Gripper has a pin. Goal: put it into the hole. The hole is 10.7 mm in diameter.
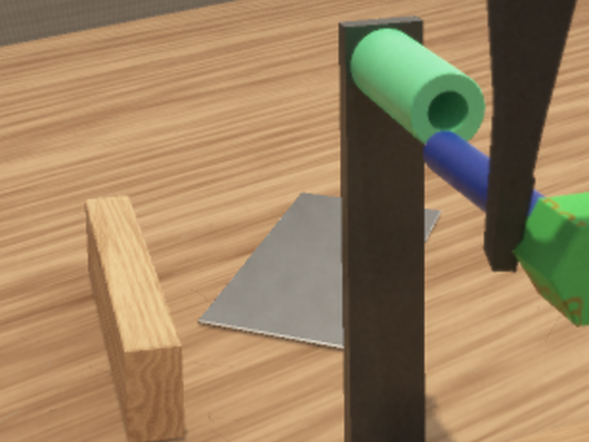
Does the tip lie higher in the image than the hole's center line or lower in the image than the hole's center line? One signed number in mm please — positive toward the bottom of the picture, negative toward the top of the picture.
6

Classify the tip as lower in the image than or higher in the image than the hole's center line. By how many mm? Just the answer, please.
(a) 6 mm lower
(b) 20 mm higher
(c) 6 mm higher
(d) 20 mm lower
a

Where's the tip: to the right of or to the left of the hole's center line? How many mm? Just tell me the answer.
6 mm left

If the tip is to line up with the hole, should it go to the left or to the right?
Right
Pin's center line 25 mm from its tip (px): (490, 187)
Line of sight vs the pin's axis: 31°

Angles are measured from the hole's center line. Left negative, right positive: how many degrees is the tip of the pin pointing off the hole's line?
-2°

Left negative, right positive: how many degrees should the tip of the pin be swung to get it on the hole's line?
2°
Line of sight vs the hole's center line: 30°
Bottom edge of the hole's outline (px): (447, 132)
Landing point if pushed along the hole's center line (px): (424, 136)
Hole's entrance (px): (448, 111)

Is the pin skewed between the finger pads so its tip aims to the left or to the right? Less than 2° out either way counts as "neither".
Left
